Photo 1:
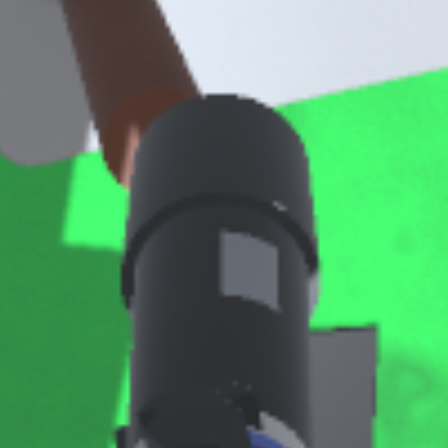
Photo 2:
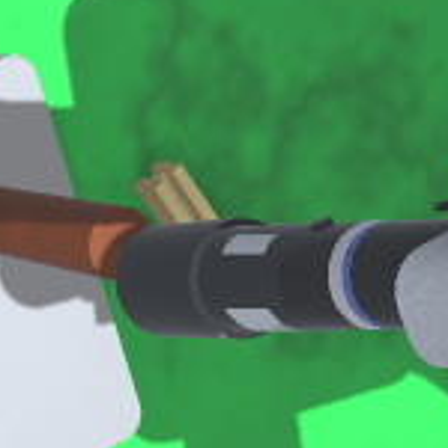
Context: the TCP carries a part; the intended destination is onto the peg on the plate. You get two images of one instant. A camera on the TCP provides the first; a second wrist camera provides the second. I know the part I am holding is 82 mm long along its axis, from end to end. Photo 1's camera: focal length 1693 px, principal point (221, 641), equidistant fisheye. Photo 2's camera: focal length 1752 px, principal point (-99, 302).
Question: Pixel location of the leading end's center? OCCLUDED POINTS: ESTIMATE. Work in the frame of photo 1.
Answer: (220, 173)

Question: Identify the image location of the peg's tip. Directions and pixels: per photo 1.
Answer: (159, 144)

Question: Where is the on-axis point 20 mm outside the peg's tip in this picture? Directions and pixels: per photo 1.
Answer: (192, 233)

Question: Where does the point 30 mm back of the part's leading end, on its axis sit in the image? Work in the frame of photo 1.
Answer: (220, 360)

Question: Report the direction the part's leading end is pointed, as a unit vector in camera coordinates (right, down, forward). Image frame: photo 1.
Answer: [0.00, -0.65, 0.76]

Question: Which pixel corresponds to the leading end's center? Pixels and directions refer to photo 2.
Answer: (164, 280)

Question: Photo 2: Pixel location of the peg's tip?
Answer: (121, 244)

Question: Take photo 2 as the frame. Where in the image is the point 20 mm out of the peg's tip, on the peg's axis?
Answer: (211, 261)

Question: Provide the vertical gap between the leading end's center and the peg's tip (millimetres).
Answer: 9 mm

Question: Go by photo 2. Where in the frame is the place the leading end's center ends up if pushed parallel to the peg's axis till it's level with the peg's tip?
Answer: (127, 272)

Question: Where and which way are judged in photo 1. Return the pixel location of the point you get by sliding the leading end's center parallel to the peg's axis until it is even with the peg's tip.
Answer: (205, 137)

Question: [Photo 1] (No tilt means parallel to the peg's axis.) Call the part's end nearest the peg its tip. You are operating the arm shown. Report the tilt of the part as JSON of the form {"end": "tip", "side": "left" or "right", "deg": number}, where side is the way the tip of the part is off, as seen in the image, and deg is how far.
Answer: {"end": "tip", "side": "right", "deg": 10}
